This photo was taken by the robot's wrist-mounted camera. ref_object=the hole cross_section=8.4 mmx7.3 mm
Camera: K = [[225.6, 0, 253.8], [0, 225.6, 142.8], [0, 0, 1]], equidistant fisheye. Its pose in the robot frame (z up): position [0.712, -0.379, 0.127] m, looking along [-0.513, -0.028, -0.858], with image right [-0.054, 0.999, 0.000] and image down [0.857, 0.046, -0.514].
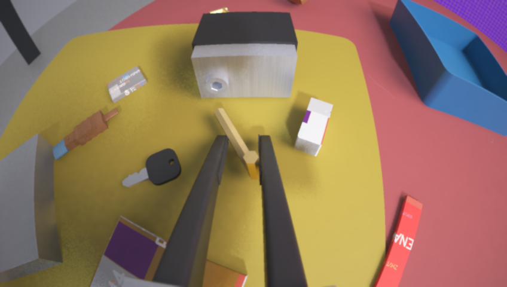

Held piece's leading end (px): (218, 111)
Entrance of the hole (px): (216, 86)
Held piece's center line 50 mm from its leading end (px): (253, 170)
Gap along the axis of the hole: 15 mm
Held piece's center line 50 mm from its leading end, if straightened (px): (211, 181)
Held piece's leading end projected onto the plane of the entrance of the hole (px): (220, 95)

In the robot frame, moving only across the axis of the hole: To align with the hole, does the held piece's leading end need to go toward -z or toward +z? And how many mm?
+z, 9 mm

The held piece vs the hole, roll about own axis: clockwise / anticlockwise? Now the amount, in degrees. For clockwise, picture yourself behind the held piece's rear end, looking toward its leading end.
Can't tell exactly from this view: probably between 9° clockwise and 21° anticlockwise. I'd look again from closer, or from another side.

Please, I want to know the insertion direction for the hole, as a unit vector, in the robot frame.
[-1.00, -0.05, 0.00]

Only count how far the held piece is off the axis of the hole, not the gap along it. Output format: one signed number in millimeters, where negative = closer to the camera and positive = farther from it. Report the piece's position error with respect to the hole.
9

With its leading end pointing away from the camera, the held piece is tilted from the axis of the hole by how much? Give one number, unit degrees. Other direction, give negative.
9

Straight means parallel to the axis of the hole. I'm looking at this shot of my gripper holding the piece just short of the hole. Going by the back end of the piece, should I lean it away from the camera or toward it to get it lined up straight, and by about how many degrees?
Away from the camera, 9°

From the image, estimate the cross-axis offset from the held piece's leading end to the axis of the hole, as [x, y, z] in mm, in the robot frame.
[0.1, -1.9, 9.2]

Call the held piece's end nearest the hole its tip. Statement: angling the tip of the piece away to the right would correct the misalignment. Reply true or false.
true

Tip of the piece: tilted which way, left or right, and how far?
27° to the left
